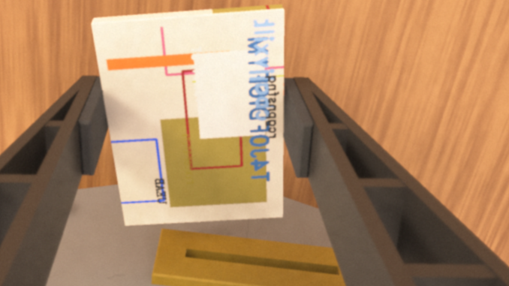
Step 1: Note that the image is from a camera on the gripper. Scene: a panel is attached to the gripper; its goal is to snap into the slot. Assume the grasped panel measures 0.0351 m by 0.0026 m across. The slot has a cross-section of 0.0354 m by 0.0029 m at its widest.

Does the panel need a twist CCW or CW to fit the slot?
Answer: It needs a 5.3° twist CW.
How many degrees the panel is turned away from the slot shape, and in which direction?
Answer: 5.3° counterclockwise
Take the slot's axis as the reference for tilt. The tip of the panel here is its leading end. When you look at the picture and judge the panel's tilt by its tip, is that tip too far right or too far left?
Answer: The tip is too far right.
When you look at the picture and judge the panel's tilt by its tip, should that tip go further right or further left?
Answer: The tip should go further left.
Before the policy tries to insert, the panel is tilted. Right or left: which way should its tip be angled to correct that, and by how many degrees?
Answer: Left, 7.4 degrees
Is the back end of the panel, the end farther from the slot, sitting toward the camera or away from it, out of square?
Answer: Toward the camera
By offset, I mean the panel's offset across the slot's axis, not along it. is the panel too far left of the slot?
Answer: yes
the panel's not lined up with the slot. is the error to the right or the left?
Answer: to the left
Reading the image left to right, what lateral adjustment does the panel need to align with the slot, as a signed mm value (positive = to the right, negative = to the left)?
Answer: +14 mm
